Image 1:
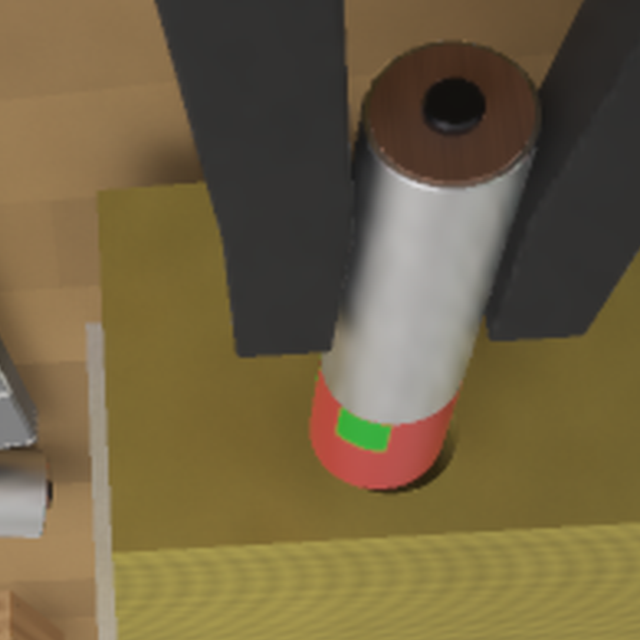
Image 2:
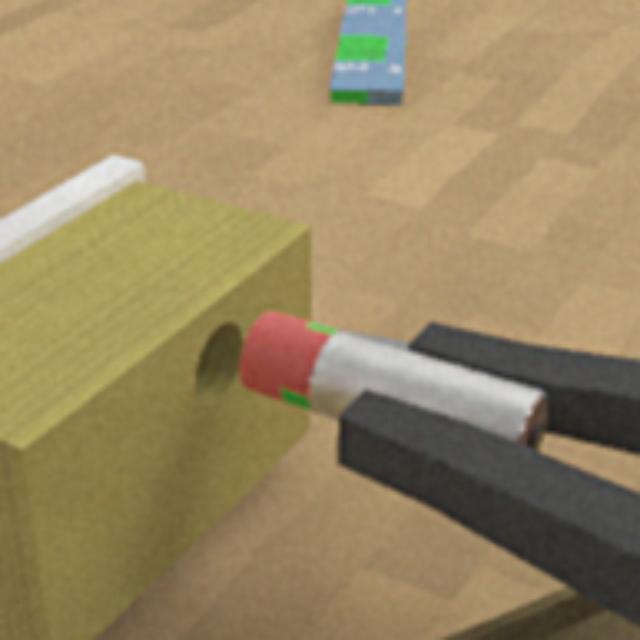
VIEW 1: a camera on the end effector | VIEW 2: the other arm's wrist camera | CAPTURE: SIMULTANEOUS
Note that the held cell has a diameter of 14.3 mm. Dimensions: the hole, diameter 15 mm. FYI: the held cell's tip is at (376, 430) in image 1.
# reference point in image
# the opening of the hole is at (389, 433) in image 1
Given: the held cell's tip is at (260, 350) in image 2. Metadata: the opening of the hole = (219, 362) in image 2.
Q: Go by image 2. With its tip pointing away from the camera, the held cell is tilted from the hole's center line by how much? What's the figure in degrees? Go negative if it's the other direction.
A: 0
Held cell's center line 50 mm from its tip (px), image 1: (451, 112)
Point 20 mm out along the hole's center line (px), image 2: (319, 396)
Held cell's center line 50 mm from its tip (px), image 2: (532, 437)
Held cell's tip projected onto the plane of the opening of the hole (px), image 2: (227, 339)
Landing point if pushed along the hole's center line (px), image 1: (368, 461)
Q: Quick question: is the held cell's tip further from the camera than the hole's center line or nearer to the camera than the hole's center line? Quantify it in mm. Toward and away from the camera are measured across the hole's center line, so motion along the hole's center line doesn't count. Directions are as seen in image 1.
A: Nearer, 4 mm
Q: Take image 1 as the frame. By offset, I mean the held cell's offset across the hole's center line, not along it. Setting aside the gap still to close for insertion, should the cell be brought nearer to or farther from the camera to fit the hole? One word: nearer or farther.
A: farther
